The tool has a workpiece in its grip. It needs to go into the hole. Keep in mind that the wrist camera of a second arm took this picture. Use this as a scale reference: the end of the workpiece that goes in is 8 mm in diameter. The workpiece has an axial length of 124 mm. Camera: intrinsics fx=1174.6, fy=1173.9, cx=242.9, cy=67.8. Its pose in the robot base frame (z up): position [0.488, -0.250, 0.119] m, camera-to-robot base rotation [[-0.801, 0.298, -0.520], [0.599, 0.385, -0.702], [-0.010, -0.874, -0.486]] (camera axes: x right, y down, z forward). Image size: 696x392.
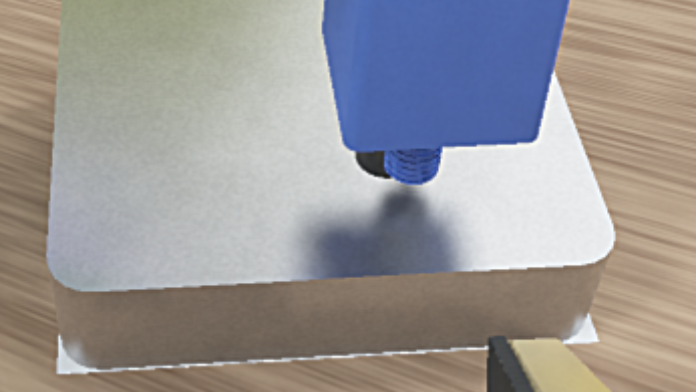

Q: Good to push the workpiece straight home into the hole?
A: Not yet. Shift the workpiece 4.0 mm left and 4.9 mm farther from the camera. Then slide it straight in.
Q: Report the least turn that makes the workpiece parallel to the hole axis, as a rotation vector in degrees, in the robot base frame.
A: [0, 0, 0]
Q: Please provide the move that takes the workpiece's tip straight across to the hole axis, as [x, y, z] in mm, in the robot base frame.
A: [-0.9, -6.0, 1.4]
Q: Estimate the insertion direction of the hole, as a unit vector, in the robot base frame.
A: [-0.14, -0.21, -0.97]
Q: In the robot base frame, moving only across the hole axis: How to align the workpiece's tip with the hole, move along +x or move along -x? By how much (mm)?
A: -x, 0.9 mm
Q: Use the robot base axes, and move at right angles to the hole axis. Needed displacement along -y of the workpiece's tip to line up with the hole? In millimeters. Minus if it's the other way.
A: 6.0
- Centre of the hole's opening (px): (384, 156)
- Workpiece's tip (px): (411, 165)
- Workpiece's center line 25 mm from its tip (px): (432, 33)
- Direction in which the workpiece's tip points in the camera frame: [-0.01, 0.73, 0.68]
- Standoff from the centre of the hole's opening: 4.2 mm
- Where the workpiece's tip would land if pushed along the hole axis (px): (408, 185)
